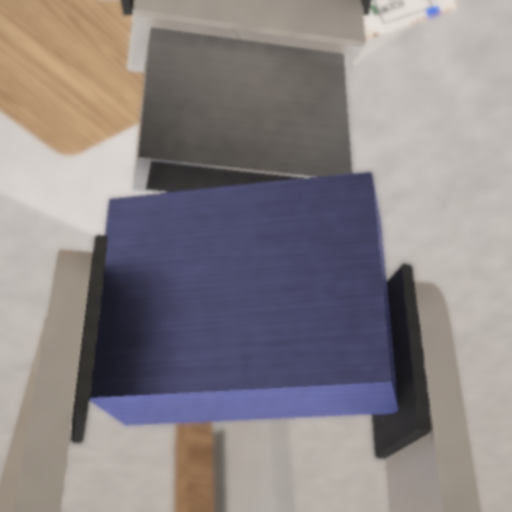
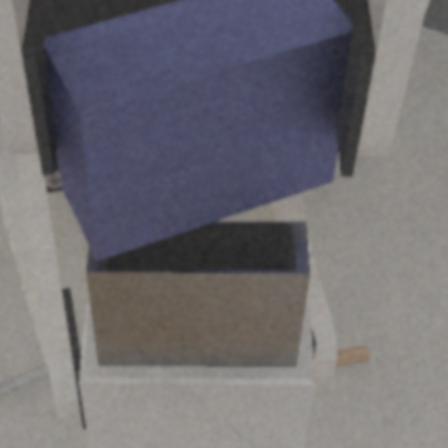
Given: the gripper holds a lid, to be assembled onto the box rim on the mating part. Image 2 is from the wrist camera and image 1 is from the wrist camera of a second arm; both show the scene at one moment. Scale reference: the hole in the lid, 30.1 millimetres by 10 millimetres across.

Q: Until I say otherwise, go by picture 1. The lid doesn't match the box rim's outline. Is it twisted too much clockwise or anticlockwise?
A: anticlockwise
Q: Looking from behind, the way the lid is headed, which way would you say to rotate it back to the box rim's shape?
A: Clockwise.
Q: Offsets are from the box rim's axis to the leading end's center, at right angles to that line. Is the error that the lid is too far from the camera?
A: No
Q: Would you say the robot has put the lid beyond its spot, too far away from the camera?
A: No
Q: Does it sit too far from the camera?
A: No.
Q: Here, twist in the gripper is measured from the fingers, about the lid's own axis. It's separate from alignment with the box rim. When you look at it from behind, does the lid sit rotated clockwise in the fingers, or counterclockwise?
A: counterclockwise
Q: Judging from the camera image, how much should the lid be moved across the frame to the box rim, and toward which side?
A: 0.9 mm toward the left
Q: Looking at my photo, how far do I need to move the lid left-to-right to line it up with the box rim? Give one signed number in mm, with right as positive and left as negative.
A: -0.9 mm
